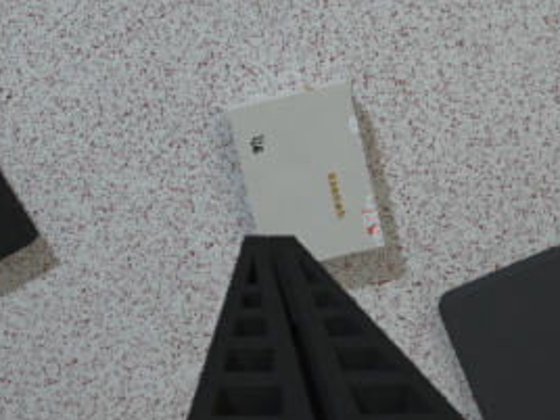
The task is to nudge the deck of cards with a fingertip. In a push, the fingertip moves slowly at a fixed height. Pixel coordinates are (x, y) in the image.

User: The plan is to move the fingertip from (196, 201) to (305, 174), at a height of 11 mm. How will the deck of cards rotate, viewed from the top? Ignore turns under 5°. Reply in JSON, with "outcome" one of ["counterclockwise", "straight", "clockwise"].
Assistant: {"outcome": "straight"}

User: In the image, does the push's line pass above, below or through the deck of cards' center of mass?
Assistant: Through it

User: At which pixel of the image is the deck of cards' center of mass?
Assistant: (304, 174)

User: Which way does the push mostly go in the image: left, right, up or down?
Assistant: right
